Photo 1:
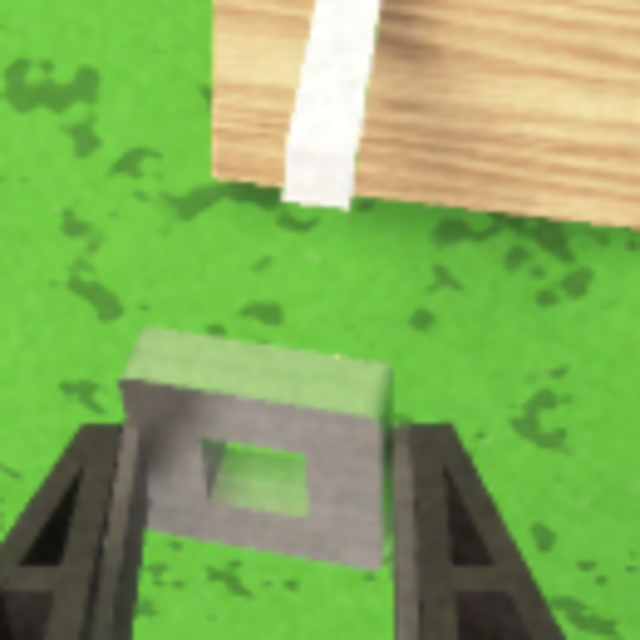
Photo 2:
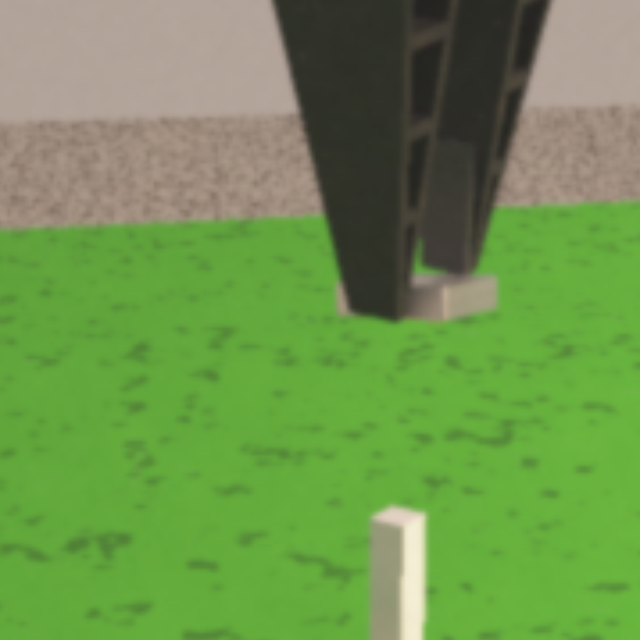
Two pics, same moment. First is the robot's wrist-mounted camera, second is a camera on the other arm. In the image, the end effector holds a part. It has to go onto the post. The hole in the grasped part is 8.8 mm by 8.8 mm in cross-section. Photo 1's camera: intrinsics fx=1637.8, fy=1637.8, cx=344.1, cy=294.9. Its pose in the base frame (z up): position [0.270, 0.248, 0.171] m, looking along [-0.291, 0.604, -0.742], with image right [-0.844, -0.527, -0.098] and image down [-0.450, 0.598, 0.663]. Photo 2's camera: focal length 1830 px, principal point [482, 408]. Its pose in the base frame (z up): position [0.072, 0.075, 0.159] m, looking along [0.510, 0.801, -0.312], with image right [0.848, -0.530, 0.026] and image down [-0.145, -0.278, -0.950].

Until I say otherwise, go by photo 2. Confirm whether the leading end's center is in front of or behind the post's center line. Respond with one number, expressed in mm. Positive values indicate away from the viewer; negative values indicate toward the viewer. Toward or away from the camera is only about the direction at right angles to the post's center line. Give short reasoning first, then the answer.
Photo 2: leading end at [418, 312], post at [397, 516]
Photo 1: leading end at [272, 424], post at [318, 178]
Let g be the gap along the axis, d the offset away from photo 2's camera, and s the offset to the right in photo 2
s ≈ 3.2 mm
In photo 2 it looks 36.0 mm out along the axis: 0.93 g + 0.37 d = 36.0
In photo 1 it looks -0.2 mm across the axis (right is positive): -0.8 d - 0.6 s = -0.2
Solving: g = 39.6 mm, d = -2.2 mm
Answer: -2.2

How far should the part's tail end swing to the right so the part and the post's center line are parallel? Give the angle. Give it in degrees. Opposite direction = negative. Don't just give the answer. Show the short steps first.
Leading end at [418, 312]
10 mm back along its center line: [417, 256]
If it were straight, that would be at [419, 257]
The difference has a component of 1.5 px to the left
At about 5.74 px/mm, that's 1.5 / 5.74 = 0.3 mm
Its tail end leans asin(0.3 / 10) = 2° that way, so its leading end points to the right
Answer: 2

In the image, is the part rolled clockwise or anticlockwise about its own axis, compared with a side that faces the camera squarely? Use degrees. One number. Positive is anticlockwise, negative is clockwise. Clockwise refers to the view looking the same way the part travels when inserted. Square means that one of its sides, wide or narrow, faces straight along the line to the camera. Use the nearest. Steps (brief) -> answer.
Across its leading end, its midline runs from [364, 309] to [473, 315]
Square to the camera, that would run from [356, 313] to [479, 311]
So it's rolled about 28° clockwise
Answer: -28

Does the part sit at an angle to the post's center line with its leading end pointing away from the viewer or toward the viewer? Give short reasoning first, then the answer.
If it were straight, the part would be seen about 75° from end-on
It's seen about 83° from end-on
Its tail end leans 83 - 75 = 8° away from the viewer, so its leading end points toward the viewer
Answer: toward

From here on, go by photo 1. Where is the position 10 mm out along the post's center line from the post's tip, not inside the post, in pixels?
[307, 239]

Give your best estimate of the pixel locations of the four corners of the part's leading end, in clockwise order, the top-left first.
[139, 322], [395, 362], [394, 518], [164, 478]

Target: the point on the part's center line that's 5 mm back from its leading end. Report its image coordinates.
[257, 470]

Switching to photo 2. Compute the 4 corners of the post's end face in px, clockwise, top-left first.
[370, 518], [392, 506], [424, 514], [403, 526]

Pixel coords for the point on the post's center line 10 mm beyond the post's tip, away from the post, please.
[398, 465]

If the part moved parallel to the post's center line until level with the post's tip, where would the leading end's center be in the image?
[415, 520]

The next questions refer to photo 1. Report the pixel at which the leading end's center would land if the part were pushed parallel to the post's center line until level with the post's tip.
[321, 150]
